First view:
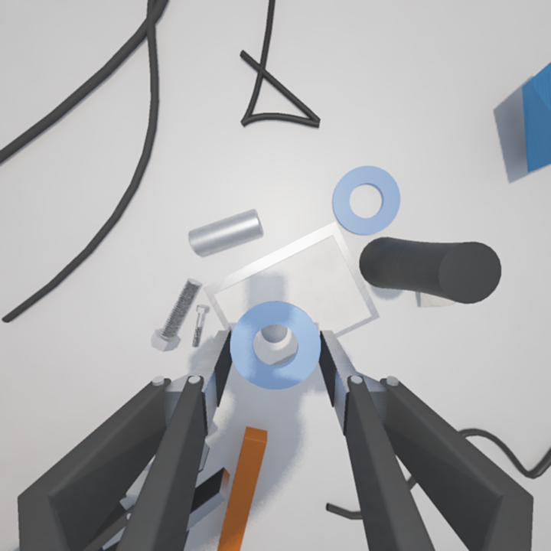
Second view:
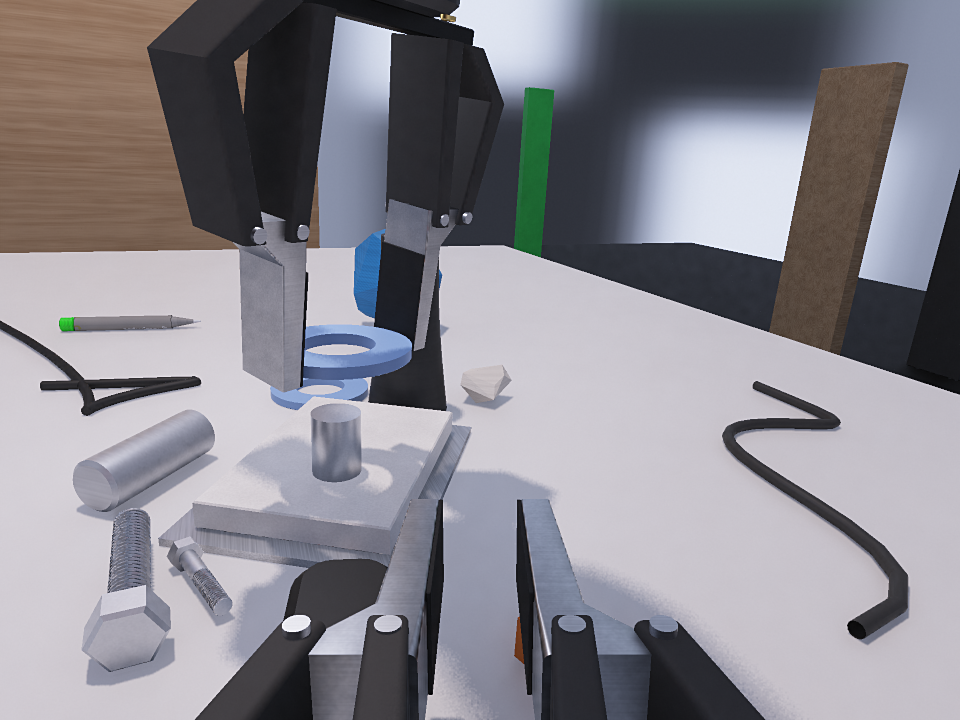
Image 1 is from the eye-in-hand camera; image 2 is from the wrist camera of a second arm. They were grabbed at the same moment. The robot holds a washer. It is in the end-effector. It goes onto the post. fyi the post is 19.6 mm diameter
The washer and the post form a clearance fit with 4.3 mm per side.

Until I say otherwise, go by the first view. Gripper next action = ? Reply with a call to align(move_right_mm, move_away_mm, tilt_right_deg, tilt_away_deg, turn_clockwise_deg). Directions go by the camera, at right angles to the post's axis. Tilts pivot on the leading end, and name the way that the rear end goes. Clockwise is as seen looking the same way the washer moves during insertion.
align(-0.8, -1.2, 0, 0, 0)
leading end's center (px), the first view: [275, 344]
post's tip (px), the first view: [274, 330]
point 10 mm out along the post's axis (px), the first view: [274, 334]
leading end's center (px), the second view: [338, 355]
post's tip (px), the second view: [335, 412]
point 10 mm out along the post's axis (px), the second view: [335, 388]
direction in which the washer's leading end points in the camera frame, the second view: [-0.05, 0.95, 0.31]
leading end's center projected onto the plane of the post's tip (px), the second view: [339, 412]
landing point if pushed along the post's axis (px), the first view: [275, 331]
